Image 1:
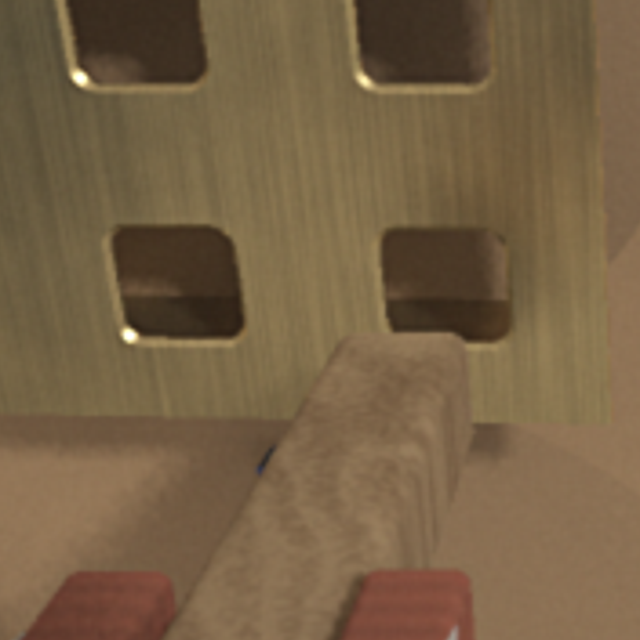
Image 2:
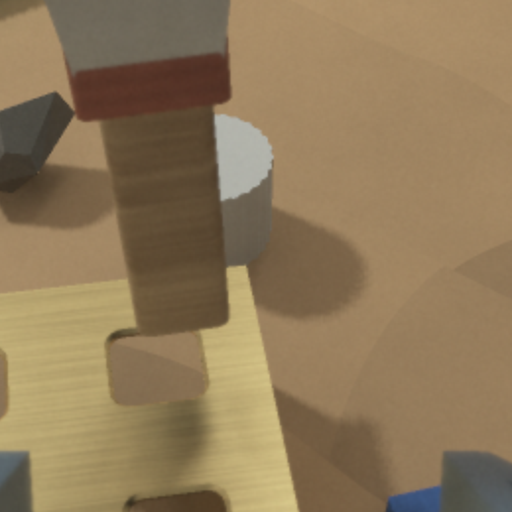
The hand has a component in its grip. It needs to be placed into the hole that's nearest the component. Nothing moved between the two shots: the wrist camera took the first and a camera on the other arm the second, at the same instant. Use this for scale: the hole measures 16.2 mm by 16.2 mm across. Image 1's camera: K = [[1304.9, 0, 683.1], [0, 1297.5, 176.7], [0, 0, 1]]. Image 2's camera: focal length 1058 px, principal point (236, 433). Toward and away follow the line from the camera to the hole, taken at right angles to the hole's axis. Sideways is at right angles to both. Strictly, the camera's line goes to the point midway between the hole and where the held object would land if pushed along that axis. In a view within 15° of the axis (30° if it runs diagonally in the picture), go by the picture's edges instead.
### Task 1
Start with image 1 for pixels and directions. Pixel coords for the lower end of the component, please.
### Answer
(405, 392)
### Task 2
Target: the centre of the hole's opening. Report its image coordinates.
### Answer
(443, 289)
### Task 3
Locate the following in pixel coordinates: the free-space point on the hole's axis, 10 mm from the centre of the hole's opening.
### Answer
(424, 325)
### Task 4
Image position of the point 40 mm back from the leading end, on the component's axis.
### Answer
(309, 606)
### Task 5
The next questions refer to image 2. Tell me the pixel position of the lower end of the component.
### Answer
(179, 298)
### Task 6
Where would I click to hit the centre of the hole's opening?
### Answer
(156, 363)
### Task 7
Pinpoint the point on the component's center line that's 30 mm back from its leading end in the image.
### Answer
(160, 152)
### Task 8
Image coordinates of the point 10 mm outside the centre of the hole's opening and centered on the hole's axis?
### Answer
(152, 327)
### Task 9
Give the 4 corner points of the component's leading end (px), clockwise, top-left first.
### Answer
(129, 272), (218, 259), (232, 325), (138, 339)
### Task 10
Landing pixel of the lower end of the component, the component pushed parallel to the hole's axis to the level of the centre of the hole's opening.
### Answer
(184, 363)
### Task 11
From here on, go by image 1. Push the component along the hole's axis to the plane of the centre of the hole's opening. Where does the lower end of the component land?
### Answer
(440, 324)
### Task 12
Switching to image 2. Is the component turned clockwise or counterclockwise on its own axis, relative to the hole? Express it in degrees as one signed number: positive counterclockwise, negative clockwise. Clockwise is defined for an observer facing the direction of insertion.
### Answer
0
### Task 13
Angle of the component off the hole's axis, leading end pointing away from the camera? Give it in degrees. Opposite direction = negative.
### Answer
-3
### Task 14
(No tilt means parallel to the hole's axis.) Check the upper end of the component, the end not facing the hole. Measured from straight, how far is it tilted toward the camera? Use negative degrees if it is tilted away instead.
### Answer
-3°
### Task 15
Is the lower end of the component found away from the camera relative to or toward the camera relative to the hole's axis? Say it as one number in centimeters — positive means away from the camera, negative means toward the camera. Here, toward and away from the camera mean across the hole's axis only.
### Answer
-0.06
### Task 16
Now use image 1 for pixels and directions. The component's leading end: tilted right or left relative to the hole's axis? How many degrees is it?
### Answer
Left, 1°
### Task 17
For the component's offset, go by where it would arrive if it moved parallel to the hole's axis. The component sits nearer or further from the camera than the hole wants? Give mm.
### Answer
Further, 4.7 mm.
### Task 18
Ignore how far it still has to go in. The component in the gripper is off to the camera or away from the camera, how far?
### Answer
Away from the camera, 4.7 mm.
